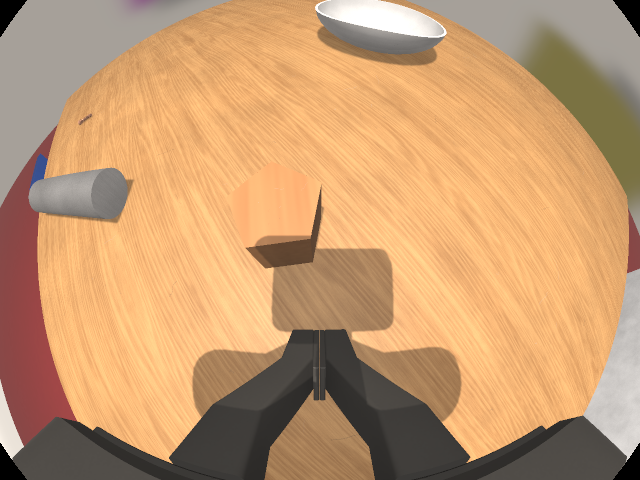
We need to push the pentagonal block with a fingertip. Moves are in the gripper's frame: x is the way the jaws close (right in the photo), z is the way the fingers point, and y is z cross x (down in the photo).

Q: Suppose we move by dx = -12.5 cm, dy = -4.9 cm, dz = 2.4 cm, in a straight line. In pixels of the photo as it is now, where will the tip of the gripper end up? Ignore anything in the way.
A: [128, 235]

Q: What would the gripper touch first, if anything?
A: Nothing
